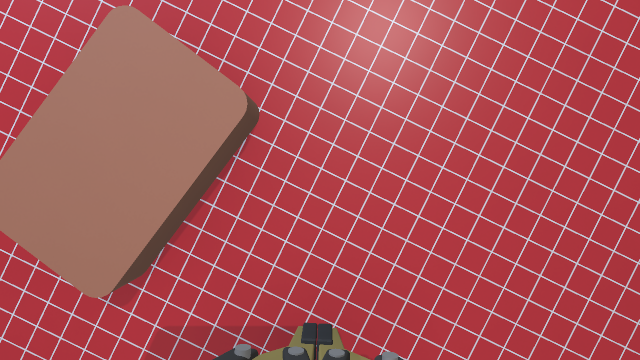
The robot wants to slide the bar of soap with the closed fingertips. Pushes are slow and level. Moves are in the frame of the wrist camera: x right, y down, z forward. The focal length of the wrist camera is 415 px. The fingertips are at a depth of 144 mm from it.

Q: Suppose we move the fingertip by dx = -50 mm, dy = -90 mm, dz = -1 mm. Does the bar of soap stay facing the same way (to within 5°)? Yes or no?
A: No
